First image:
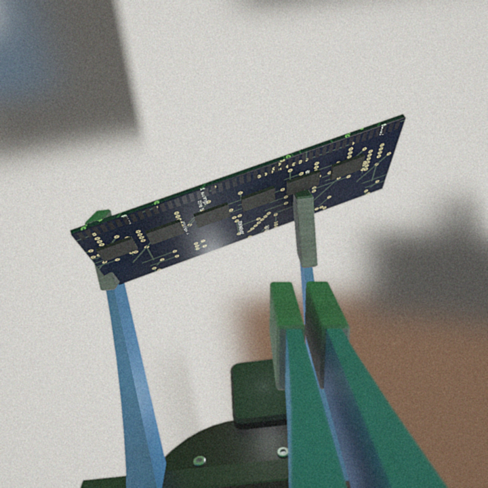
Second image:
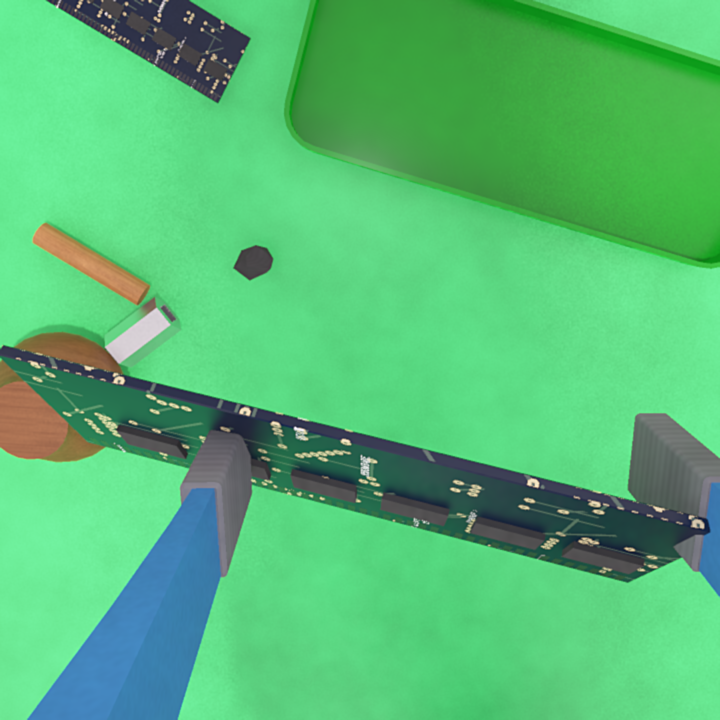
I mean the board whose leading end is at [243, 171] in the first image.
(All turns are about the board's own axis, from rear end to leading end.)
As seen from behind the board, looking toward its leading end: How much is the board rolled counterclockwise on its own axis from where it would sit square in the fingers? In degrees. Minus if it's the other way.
-15
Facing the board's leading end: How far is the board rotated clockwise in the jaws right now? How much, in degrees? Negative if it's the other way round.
-15
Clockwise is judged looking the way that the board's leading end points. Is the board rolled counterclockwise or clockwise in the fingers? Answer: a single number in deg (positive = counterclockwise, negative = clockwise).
-15
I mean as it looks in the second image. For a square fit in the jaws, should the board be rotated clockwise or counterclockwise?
Counterclockwise
